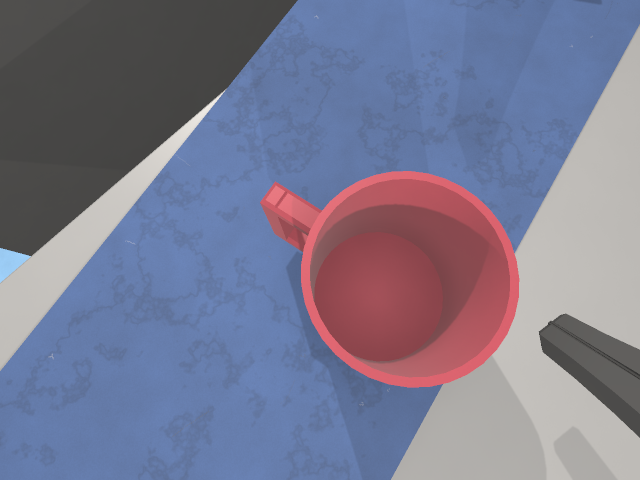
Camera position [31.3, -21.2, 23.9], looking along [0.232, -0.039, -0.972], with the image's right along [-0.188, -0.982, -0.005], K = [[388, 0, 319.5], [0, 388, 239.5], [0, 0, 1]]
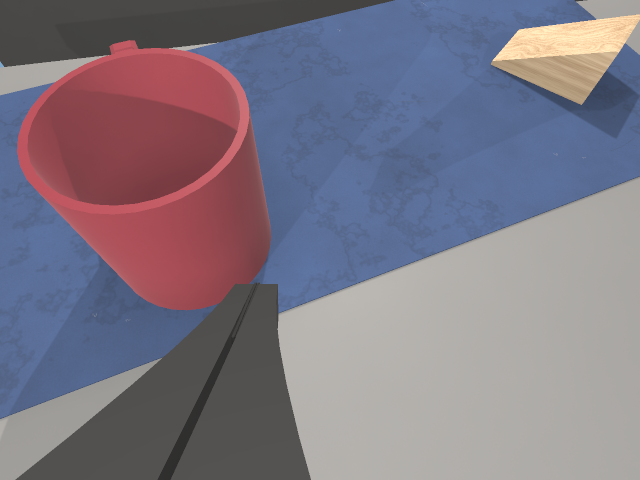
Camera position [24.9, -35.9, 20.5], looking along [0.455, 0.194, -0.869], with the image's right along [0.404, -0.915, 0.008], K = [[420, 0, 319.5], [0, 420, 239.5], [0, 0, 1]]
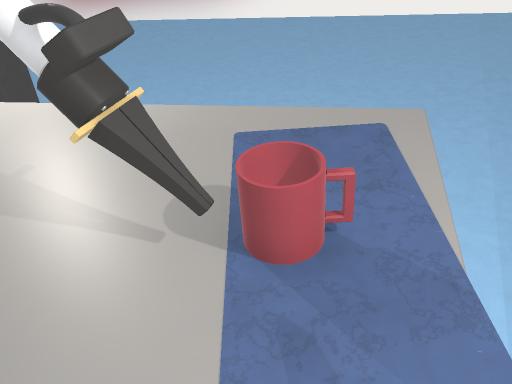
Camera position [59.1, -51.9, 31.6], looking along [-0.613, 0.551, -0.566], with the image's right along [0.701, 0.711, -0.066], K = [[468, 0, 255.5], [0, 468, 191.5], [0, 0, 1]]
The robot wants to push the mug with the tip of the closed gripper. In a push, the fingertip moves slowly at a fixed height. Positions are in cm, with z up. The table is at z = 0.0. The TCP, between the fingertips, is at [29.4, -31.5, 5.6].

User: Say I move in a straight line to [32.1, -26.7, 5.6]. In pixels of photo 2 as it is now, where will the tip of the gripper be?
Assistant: [187, 203]

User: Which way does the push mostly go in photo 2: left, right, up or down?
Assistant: up

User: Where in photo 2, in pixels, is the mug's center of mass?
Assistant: [173, 190]

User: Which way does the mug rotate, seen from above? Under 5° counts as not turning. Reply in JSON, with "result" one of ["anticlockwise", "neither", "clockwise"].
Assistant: {"result": "neither"}
